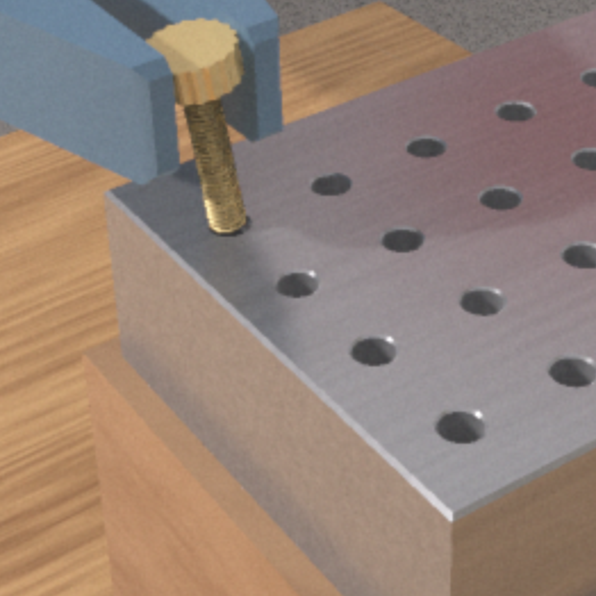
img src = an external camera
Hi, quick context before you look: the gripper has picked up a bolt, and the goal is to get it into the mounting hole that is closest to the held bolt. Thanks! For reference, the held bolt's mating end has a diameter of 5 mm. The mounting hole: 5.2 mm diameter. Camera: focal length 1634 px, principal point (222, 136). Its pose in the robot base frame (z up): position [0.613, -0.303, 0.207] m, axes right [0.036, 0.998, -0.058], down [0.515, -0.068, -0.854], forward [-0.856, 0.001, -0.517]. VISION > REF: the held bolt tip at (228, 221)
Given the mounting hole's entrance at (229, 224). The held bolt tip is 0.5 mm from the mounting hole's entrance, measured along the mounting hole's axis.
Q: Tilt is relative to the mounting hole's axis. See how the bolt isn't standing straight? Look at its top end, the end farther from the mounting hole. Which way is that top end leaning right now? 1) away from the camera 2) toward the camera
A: 2
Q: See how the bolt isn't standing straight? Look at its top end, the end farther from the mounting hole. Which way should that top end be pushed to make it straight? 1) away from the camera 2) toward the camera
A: 1
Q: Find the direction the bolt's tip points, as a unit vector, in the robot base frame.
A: [-0.07, 0.12, -0.99]
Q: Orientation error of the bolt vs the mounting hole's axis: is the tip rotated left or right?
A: right
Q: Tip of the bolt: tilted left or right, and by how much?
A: Right by 7°
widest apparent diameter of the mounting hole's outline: 40 px
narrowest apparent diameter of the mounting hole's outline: 22 px
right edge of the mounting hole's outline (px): (249, 222)
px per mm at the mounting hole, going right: 7.7
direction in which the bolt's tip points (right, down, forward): [0.18, 0.80, 0.57]
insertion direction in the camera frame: [0.06, 0.85, 0.52]
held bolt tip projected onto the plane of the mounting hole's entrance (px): (228, 224)
